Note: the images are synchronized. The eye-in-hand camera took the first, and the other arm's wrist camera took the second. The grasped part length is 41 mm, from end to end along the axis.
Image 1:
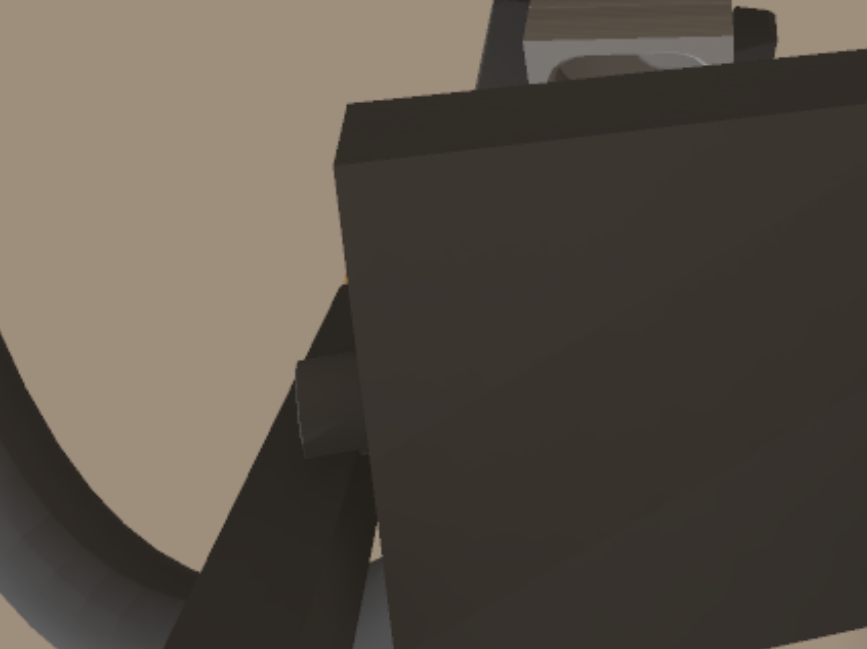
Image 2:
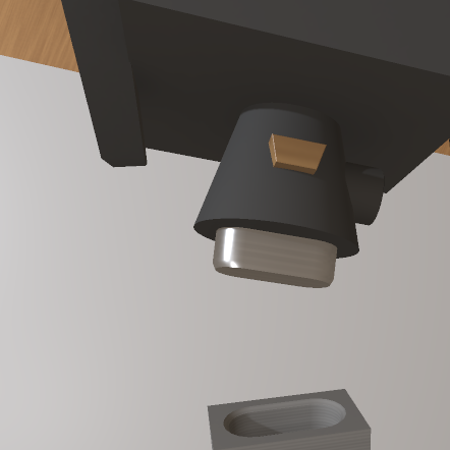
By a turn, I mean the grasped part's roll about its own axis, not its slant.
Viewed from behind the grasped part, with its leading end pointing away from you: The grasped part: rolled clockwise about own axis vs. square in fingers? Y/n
no
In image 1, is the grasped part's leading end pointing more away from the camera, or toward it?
away
